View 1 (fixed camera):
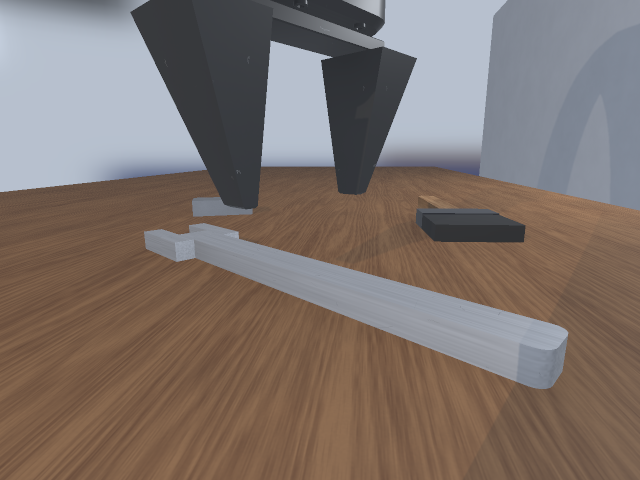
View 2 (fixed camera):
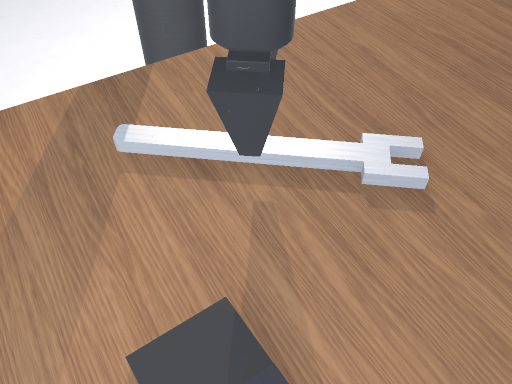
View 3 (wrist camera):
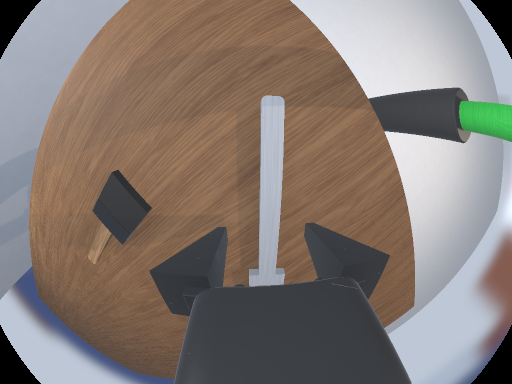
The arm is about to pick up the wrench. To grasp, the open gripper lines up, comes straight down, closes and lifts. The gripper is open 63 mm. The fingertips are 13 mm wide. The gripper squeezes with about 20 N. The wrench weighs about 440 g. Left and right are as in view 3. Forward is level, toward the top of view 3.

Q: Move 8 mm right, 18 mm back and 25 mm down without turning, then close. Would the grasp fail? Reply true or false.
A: true

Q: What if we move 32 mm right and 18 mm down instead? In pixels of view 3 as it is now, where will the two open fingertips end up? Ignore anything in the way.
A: [265, 221] and [331, 217]

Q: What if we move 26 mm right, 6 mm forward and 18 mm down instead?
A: [258, 216] and [326, 212]
